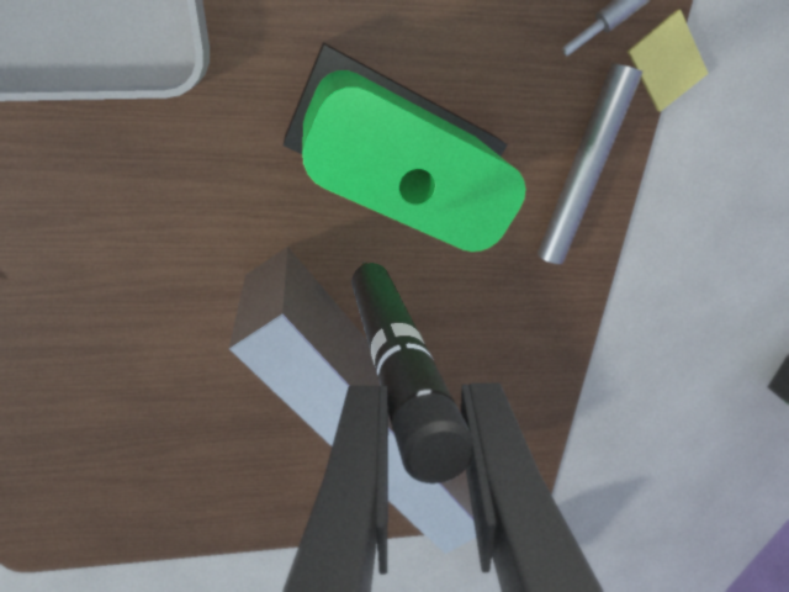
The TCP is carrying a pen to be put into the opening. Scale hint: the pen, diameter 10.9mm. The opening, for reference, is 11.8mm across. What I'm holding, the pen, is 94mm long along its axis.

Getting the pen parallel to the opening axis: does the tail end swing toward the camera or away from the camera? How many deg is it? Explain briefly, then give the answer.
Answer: Leading end at [364, 263]
50 mm back along its center line: [390, 330]
If it were straight, that would be at [385, 358]
The difference has a component of 23.8 px toward the camera
At about 3.69 px/mm, that's 23.8 / 3.69 = 6.4 mm
Its tail end leans asin(6.4 / 50) = 7° that way, so its leading end points away from the camera
Answer: 7° away

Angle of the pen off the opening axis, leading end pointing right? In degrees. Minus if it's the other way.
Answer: -4

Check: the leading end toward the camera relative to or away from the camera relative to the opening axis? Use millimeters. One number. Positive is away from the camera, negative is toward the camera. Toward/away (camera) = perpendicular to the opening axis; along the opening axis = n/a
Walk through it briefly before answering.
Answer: Leading end at [364, 263], opening at [417, 187]
Gap along the axis ≈ 17.5 mm
Pushed straight in, it lands at [359, 241]
Its miss has a component of 29.2 px away from the camera
Scale that way ≈ 2.83 px/mm
Offset = 29.2 / 2.83 = 10.3 mm
Answer: 10.3

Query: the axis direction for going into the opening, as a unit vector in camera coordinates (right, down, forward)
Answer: [-0.15, -0.48, 0.86]

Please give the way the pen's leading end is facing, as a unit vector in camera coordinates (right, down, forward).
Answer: [-0.17, -0.35, 0.92]
